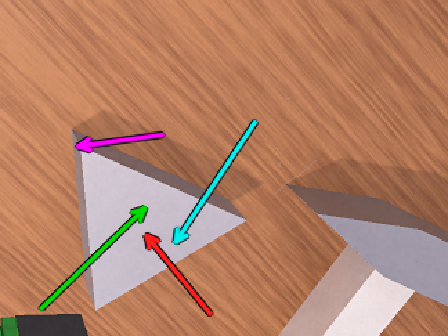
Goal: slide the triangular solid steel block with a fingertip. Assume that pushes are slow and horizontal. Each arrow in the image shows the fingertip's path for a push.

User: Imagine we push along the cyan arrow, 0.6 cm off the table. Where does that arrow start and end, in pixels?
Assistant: From (254, 122) to (176, 241)

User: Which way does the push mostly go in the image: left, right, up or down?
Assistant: down

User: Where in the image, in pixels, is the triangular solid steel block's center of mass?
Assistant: (134, 216)

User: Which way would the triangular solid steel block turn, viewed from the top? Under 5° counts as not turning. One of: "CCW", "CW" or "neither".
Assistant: CW
